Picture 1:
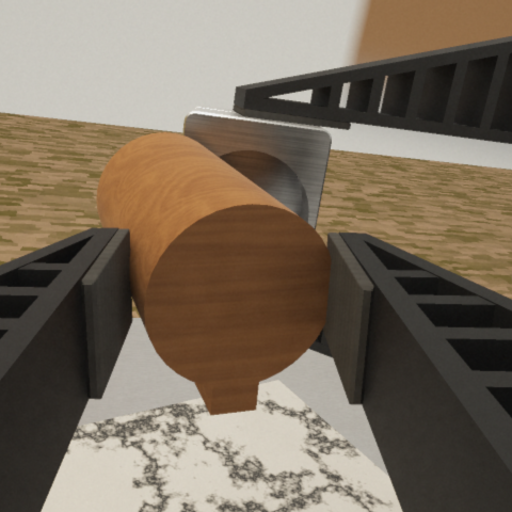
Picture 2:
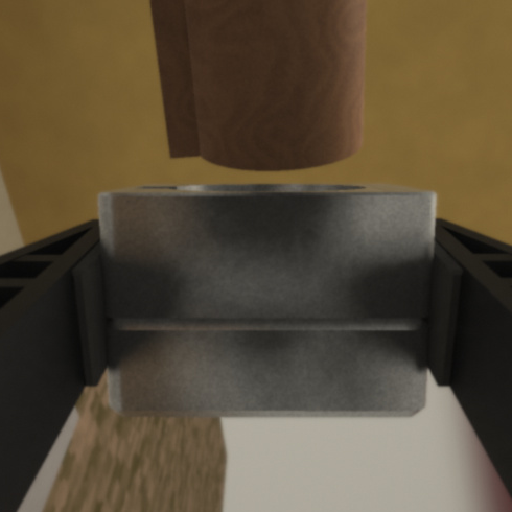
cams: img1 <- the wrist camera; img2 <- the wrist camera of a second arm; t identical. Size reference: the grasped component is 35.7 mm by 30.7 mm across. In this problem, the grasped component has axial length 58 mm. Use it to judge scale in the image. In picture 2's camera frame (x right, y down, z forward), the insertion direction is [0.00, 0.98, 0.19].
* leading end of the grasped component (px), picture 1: (163, 199)
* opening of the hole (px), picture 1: (246, 214)
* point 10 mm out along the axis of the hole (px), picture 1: (246, 223)
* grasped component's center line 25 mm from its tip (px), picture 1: (189, 233)
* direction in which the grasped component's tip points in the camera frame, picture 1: [-0.30, -0.39, 0.87]
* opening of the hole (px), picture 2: (266, 187)
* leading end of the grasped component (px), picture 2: (279, 143)
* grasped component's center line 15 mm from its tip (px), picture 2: (276, 60)
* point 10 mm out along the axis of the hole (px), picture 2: (266, 122)
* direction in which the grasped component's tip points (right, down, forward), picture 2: [0.05, 0.87, 0.49]
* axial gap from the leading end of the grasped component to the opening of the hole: 7 mm
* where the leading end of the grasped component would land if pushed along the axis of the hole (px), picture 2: (279, 183)
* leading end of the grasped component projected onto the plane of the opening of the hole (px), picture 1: (166, 193)
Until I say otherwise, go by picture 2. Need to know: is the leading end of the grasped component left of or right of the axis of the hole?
right
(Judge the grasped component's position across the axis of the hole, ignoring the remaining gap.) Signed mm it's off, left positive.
-2 mm
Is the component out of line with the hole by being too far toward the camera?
No
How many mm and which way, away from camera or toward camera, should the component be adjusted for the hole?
20 mm toward the camera.
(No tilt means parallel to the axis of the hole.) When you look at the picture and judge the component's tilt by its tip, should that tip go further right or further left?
The tip should go further left.
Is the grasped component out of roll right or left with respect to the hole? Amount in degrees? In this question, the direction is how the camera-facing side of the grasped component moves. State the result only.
4° right
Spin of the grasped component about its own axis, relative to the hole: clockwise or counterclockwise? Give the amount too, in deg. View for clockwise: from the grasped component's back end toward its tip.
4° counterclockwise
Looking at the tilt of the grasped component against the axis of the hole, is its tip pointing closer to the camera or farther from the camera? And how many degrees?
19° farther
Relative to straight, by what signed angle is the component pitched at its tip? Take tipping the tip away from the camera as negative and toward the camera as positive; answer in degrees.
-19°
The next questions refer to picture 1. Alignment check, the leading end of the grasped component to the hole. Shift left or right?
right
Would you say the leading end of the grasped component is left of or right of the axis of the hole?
left
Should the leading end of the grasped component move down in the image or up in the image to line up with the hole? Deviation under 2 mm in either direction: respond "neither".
down
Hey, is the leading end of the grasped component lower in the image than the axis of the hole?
no
